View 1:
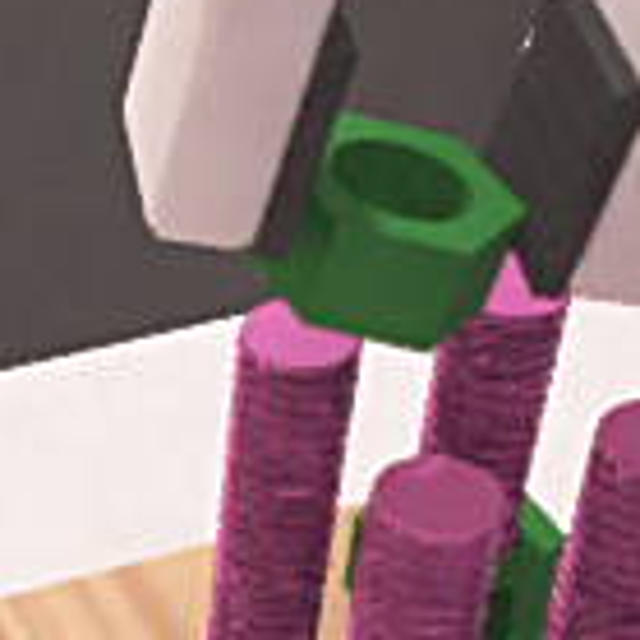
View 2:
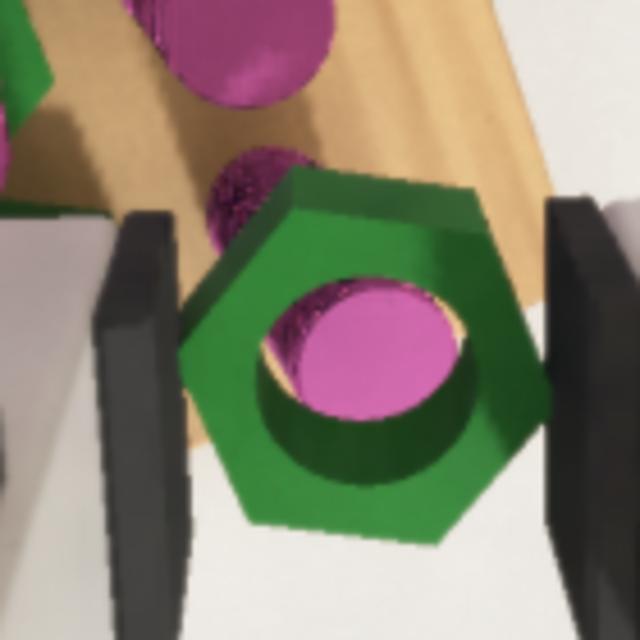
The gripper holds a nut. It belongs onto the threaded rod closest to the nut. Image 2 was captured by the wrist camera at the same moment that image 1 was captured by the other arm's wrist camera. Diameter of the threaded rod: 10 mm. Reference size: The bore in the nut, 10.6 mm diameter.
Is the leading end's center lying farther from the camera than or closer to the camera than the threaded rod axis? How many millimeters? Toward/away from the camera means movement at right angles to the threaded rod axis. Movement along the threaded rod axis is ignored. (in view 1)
4.7 mm closer

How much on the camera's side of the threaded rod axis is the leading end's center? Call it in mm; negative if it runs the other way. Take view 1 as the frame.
4.7

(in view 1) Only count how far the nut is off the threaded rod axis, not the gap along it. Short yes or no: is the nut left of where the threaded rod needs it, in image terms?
No

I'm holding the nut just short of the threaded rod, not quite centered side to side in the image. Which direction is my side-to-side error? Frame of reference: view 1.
Rightward.

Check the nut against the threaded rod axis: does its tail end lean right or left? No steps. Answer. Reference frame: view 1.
right

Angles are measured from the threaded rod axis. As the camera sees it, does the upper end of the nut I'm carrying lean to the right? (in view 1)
Yes
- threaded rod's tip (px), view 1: (300, 333)
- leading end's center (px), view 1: (362, 282)
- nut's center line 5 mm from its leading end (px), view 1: (384, 222)
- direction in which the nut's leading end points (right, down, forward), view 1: [-0.19, 0.70, 0.69]
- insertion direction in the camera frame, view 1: [0.01, 0.71, 0.71]
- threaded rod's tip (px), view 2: (378, 365)
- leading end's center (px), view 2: (361, 323)
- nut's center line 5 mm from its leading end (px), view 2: (364, 357)
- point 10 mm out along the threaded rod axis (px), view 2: (423, 431)
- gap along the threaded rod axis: 8.1 mm
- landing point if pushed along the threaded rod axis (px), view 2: (328, 277)
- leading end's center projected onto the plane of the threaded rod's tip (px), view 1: (348, 374)

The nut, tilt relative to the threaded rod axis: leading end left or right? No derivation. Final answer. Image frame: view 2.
right
